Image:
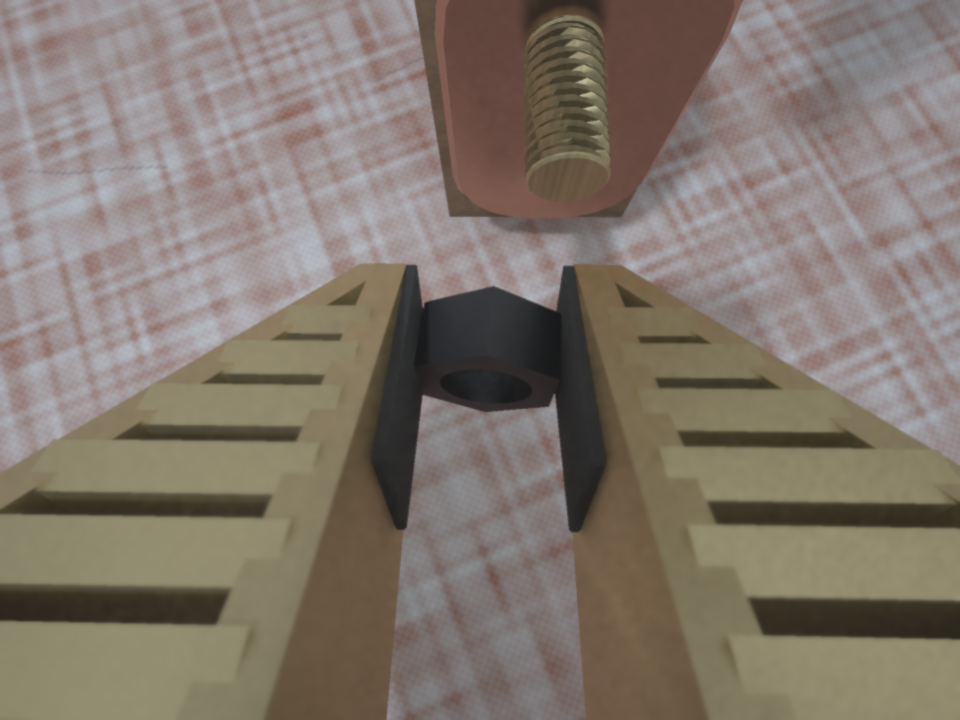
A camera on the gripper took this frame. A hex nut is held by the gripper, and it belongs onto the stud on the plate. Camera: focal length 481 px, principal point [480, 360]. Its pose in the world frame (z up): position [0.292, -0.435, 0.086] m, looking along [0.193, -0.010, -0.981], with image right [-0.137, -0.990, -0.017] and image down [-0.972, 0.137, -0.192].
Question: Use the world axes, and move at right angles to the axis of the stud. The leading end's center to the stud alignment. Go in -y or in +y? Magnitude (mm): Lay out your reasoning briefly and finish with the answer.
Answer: Move right ≈ 7.3 mm, along [-0.15, -0.99, 0.08]
Move away from the camera ≈ -5.4 mm, along [-0.01, -0.08, -1.00]
y: 7.3 × -0.99 + -5.4 × -0.08 = -6.8 mm
So: -y, 6.8 mm

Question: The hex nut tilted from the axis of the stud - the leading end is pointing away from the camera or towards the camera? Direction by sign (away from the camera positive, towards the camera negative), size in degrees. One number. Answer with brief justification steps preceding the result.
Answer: If it were straight, the hex nut would be seen about 75° from end-on
It's seen about 62° from end-on
Its back end leans 75 - 62 = 13° towards the camera, so its leading end points away from the camera
So: 13

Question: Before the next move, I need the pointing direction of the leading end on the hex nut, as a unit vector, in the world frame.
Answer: [0.95, -0.23, -0.22]

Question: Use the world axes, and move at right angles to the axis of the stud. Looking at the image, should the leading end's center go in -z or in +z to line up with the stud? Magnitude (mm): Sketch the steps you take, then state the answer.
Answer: Move right ≈ 7.3 mm, along [-0.15, -0.99, 0.08]
Move away from the camera ≈ -5.4 mm, along [-0.01, -0.08, -1.00]
z: 7.3 × 0.08 + -5.4 × -1.0 = 6.0 mm
So: +z, 6.0 mm

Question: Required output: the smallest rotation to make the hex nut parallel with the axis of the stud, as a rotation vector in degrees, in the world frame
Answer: [-2, -13, 5]

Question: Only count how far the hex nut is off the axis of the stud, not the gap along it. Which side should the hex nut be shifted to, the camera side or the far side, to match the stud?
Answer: The camera side, 5.4 mm.

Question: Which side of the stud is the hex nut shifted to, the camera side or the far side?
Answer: The far side, 5.4 mm.

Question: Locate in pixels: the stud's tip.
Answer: [567, 181]

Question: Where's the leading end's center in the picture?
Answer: [492, 324]

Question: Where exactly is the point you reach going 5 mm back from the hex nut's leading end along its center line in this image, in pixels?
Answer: [487, 370]

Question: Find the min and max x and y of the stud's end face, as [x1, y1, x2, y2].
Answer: [525, 156, 610, 202]

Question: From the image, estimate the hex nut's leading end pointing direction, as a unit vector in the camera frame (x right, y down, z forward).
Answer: [0.10, -0.91, 0.41]

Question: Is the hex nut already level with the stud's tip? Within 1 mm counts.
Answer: no

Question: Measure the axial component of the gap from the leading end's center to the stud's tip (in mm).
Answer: 12.0 mm

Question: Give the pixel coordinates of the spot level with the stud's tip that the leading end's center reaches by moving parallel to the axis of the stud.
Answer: [493, 213]

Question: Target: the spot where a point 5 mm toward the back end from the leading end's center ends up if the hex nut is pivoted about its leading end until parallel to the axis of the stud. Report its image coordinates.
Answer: [491, 373]
